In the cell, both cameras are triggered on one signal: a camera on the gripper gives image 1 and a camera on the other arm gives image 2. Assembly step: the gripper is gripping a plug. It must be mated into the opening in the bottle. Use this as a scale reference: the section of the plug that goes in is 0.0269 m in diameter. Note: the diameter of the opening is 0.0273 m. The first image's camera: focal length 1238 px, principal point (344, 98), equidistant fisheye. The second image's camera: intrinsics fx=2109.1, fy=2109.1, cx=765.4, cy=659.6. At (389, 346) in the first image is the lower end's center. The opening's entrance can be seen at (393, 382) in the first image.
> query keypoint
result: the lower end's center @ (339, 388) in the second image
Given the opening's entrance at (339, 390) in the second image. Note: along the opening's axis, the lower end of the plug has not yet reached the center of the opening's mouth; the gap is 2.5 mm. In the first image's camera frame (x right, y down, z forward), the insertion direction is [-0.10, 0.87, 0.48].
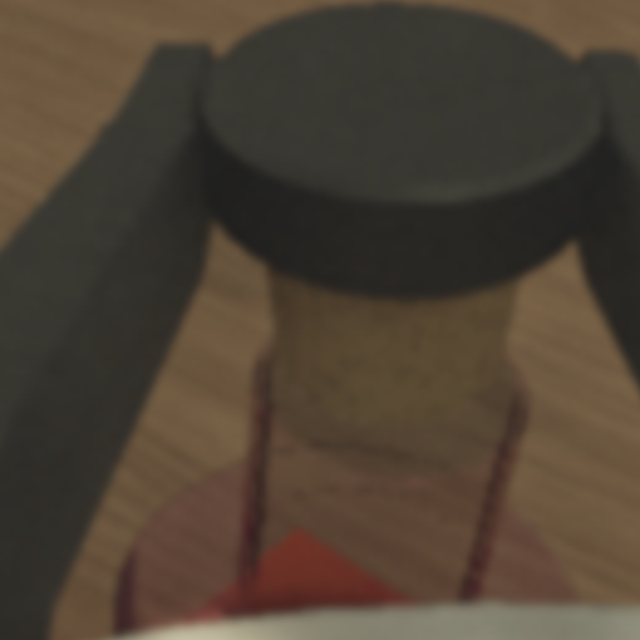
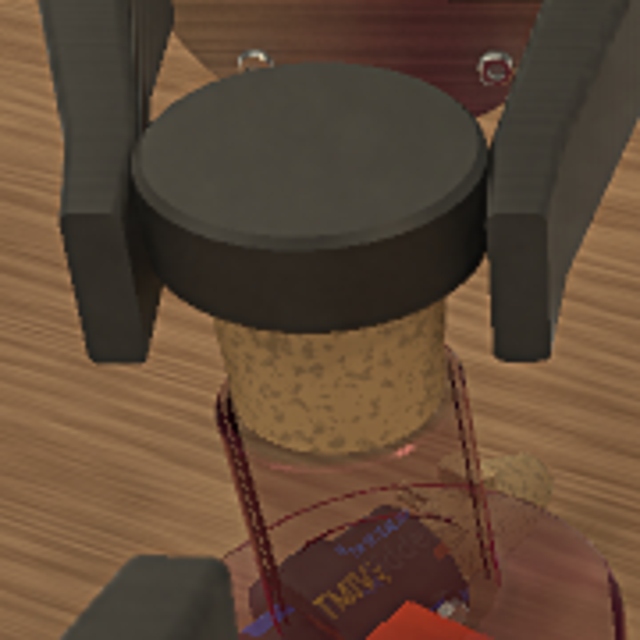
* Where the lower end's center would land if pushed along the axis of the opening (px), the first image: (386, 364)
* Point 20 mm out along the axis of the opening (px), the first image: (418, 231)
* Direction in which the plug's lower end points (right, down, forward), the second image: [-0.05, 0.72, 0.70]
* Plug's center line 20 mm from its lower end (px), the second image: (322, 243)
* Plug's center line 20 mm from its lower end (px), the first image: (397, 192)
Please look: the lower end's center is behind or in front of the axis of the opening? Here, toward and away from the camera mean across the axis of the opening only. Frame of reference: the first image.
Behind
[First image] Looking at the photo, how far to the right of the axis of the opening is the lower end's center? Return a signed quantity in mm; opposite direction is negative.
-1.0
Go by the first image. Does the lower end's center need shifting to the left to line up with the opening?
No
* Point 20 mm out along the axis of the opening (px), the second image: (307, 249)
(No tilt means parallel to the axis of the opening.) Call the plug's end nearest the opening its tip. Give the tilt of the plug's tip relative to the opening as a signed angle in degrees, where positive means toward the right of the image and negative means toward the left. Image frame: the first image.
+5°
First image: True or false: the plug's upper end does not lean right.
true
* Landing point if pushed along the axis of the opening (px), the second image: (343, 405)
